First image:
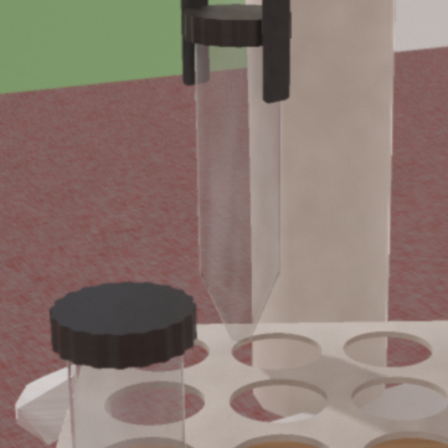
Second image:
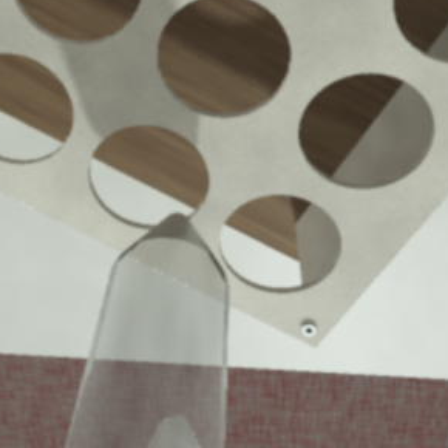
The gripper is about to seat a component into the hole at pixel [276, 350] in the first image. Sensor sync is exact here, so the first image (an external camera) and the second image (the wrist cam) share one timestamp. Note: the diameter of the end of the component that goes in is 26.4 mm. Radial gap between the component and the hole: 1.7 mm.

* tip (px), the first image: x=240, y=338
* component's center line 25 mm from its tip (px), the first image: x=240, y=267
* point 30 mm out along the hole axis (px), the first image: x=276, y=264
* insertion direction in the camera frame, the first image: [-0.02, 0.95, 0.31]
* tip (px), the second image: x=177, y=223
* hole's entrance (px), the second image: x=148, y=179
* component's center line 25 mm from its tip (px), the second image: x=167, y=291
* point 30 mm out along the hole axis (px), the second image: x=131, y=256
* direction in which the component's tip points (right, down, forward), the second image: [0.14, -0.42, 0.90]
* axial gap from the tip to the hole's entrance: 0.2 cm
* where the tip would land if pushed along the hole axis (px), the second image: x=178, y=219
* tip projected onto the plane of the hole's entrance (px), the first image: x=241, y=343

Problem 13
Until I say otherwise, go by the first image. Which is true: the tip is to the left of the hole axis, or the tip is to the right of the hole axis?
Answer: left

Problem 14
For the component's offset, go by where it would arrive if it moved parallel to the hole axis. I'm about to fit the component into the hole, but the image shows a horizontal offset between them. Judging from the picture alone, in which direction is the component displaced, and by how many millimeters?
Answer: Left, 12 mm.

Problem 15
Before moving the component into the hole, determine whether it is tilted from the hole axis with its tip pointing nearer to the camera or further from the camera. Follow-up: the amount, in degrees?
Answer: 0 degrees

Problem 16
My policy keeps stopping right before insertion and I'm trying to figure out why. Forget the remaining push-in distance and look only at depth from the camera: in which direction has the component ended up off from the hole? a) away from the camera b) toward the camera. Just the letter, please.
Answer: a

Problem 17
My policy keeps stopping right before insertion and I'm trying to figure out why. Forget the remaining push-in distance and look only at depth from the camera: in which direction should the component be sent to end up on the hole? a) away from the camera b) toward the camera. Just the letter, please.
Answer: b

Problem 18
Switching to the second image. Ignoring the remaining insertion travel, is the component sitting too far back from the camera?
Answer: Yes.

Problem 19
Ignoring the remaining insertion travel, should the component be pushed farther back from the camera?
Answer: No.
